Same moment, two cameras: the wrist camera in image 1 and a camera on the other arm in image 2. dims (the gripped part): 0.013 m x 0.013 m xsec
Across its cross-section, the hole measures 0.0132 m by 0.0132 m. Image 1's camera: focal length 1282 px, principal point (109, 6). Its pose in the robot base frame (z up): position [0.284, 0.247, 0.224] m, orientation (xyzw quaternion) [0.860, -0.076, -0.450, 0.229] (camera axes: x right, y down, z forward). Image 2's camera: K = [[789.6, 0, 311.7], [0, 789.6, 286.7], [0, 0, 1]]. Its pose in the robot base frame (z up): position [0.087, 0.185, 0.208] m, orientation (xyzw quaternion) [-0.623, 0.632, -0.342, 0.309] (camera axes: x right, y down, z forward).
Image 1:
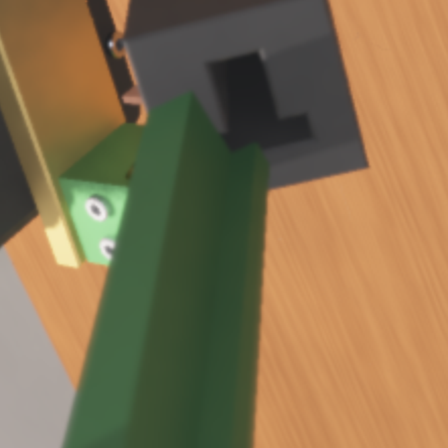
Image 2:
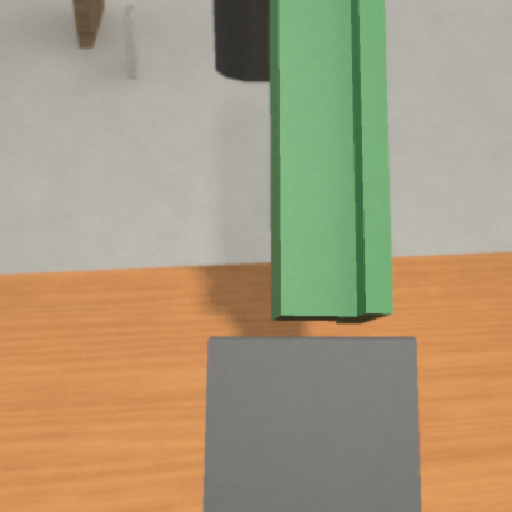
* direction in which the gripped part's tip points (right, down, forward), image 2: [0.01, 0.99, -0.14]
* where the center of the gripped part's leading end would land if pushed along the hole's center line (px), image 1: (196, 132)
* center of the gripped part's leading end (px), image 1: (196, 143)

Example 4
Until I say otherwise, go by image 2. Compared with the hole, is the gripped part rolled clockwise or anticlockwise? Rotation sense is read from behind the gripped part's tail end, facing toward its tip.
anticlockwise

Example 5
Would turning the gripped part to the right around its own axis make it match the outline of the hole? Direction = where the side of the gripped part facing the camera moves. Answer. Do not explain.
no
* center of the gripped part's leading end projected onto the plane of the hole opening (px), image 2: (326, 342)

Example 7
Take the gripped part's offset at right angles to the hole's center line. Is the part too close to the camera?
Yes.

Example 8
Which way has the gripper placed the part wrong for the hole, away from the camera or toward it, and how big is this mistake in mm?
Toward the camera, 6.9 mm.
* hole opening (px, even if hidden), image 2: (312, 349)

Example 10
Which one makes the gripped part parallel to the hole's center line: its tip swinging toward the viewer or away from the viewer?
toward

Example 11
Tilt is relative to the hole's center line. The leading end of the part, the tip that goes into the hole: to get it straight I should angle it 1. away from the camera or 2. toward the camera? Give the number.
2
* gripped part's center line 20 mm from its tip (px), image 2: (324, 164)
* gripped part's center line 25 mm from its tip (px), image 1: (177, 257)
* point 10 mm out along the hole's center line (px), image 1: (250, 144)
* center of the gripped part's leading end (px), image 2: (326, 318)
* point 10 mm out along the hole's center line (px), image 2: (312, 276)
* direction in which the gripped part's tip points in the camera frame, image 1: [0.14, -0.37, 0.92]
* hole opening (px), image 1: (247, 106)

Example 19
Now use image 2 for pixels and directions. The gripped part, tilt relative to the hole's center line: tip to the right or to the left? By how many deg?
right, 1°

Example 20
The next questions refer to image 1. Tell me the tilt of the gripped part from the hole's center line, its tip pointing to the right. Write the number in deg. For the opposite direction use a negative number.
4

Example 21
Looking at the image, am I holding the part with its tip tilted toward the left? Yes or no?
No

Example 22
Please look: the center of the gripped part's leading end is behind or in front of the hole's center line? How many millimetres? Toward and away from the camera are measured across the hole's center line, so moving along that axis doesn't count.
behind, 3.4 mm

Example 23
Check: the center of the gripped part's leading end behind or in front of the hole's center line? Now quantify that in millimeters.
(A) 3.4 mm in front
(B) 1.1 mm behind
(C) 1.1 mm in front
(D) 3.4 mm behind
D
